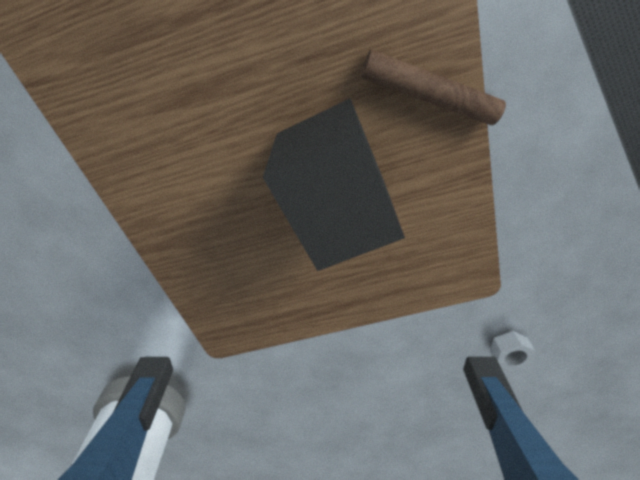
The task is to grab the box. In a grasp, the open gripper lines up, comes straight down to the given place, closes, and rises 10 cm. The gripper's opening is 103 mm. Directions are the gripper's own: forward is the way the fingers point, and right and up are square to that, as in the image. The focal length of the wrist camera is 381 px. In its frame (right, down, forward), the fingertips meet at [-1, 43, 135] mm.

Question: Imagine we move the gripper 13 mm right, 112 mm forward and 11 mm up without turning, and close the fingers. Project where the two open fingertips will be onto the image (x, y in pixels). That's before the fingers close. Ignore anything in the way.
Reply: [253, 197] and [428, 197]

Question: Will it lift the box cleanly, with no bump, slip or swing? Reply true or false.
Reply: true

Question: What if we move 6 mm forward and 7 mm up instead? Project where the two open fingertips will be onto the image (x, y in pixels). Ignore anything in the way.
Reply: [174, 334] and [462, 334]

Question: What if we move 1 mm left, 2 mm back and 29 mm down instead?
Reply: [183, 416] and [447, 416]
